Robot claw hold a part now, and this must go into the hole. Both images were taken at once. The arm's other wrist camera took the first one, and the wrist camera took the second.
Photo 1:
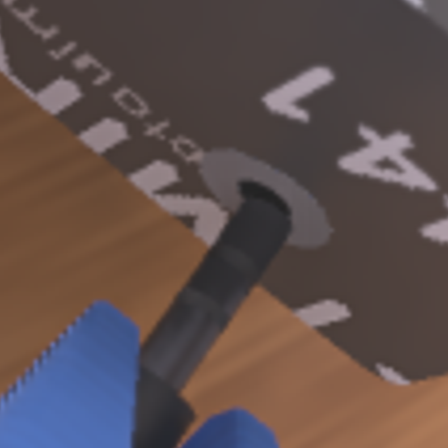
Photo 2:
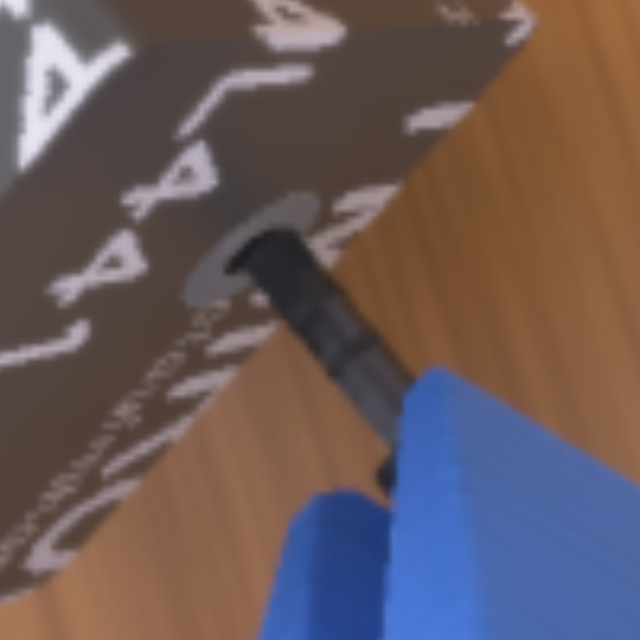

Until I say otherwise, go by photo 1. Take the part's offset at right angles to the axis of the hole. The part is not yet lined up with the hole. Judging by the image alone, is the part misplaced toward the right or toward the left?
Toward the right
